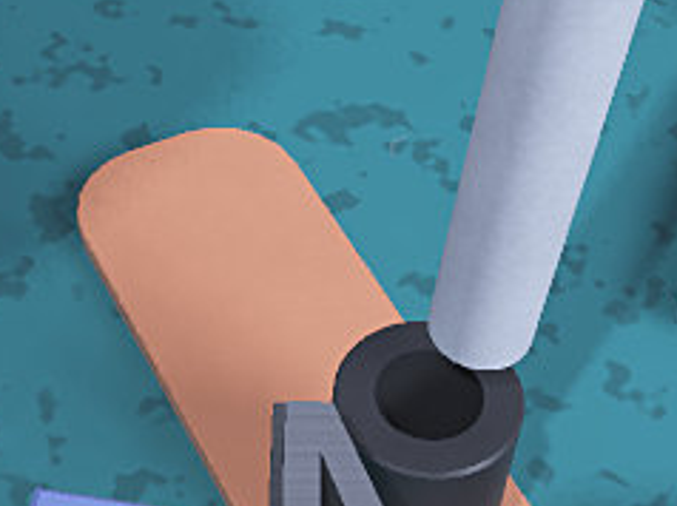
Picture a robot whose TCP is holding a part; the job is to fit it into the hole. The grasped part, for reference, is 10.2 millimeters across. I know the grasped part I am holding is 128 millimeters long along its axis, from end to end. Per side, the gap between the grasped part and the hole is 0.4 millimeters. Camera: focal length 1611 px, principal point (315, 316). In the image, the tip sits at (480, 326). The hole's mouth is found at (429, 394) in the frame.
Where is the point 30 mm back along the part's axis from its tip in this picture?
(542, 107)

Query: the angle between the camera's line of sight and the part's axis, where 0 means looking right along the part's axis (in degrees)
38 degrees

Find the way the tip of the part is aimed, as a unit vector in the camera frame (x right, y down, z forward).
[-0.09, 0.60, 0.80]

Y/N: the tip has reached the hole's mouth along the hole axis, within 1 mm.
No

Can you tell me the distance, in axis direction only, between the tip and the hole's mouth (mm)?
8.8 mm

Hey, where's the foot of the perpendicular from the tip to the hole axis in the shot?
(438, 341)

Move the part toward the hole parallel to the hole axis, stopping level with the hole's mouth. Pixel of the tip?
(469, 380)

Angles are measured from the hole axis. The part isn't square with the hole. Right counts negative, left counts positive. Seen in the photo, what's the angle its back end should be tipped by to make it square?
2°

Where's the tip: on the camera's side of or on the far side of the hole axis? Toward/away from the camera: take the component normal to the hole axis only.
Far side

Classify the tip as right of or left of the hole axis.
Right

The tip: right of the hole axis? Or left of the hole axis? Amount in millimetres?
Right, 3.6 mm

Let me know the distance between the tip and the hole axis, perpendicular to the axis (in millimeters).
4.5 mm
